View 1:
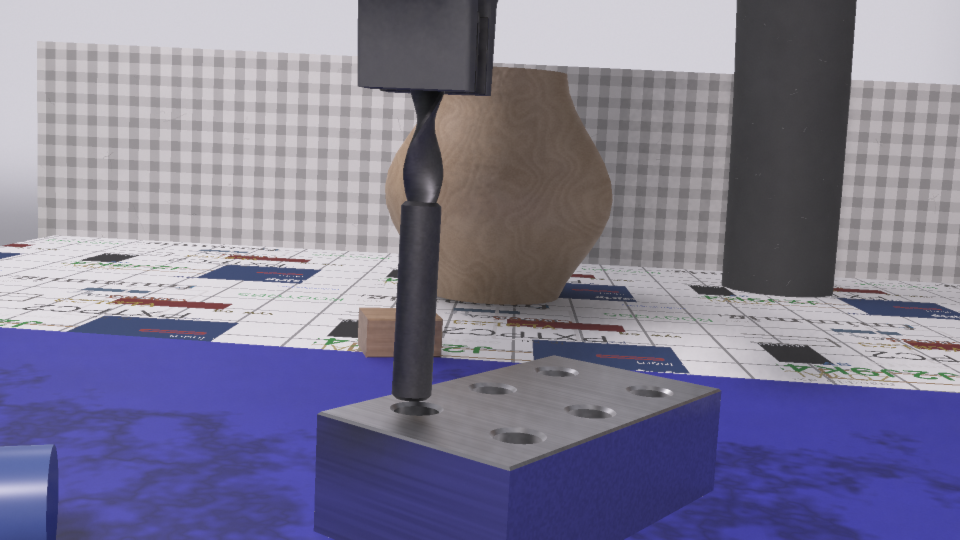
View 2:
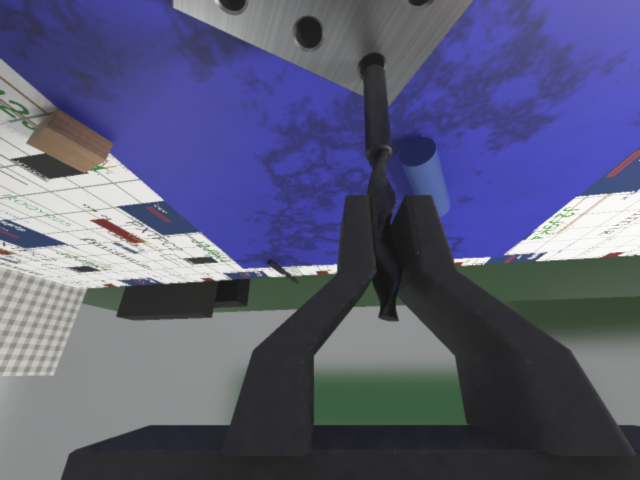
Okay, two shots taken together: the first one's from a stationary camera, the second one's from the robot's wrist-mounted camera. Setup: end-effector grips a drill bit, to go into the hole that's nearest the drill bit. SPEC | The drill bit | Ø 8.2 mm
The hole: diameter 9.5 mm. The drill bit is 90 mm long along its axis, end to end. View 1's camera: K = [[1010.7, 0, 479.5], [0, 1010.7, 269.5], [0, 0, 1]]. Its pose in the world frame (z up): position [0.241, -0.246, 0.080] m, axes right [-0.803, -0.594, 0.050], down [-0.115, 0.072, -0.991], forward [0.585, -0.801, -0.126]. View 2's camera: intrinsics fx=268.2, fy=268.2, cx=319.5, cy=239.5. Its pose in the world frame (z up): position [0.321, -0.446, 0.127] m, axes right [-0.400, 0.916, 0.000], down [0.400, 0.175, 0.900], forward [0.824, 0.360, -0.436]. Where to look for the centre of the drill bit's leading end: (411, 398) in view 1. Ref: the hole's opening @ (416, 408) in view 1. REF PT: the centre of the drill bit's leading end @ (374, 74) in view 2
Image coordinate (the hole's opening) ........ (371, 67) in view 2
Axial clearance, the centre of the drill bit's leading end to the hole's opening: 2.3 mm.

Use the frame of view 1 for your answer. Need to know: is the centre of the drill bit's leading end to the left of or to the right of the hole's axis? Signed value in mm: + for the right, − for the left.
-1
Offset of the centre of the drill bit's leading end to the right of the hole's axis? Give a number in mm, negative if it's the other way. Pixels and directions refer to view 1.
-1
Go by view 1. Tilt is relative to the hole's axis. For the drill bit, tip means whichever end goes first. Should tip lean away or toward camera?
away
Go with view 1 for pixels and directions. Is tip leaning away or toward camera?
toward
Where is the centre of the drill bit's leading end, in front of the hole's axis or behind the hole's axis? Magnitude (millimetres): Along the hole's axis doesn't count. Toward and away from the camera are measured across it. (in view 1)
0 mm
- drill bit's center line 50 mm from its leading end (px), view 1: (424, 153)
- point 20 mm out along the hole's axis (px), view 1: (420, 312)
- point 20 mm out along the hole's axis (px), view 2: (376, 103)
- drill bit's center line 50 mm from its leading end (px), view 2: (380, 181)
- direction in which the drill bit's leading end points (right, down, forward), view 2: [0.05, -0.90, 0.43]
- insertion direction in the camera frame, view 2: [0.00, -0.90, 0.44]
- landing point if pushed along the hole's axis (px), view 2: (373, 70)
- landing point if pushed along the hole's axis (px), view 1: (410, 408)
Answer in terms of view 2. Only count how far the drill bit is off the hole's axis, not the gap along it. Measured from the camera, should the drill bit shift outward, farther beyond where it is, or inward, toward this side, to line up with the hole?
Inward
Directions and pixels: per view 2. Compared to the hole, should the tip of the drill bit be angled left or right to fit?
Left.
